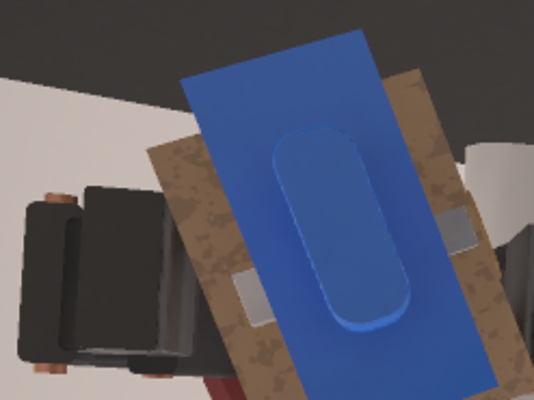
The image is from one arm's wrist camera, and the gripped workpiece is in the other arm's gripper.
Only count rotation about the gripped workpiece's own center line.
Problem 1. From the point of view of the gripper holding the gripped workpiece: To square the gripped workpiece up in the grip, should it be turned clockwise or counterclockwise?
Counterclockwise
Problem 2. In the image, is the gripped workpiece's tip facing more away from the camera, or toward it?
Toward
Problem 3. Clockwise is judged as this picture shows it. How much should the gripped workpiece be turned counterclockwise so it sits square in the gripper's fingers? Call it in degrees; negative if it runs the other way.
-24
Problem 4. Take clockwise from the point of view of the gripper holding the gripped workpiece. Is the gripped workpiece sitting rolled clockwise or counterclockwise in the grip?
Clockwise
